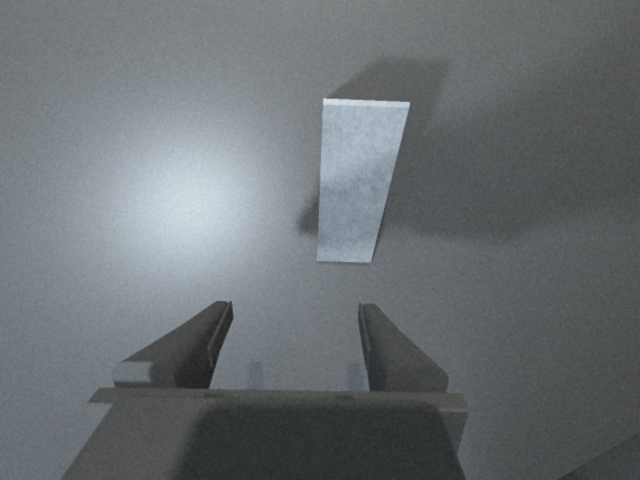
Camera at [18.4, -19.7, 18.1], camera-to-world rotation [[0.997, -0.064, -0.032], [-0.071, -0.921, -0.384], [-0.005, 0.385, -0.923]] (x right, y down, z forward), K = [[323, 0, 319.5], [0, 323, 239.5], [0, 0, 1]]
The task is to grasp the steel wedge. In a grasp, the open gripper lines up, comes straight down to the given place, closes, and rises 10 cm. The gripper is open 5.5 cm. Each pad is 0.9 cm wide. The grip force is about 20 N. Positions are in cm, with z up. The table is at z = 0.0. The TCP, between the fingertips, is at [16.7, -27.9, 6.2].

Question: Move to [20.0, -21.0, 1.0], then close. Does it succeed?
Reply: Yes

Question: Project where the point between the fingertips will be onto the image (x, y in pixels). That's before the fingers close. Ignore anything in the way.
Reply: [354, 130]

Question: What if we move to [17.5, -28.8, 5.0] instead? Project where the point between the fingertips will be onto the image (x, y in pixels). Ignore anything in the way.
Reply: [315, 310]

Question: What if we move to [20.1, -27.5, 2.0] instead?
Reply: [361, 255]

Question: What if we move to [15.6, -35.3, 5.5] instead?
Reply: [290, 416]

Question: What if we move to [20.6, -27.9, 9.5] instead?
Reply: [401, 359]
